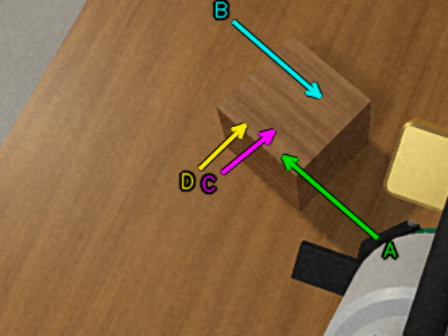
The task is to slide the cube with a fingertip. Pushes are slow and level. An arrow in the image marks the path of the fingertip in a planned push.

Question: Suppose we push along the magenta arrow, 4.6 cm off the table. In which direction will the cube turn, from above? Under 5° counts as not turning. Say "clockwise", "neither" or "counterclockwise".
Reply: neither
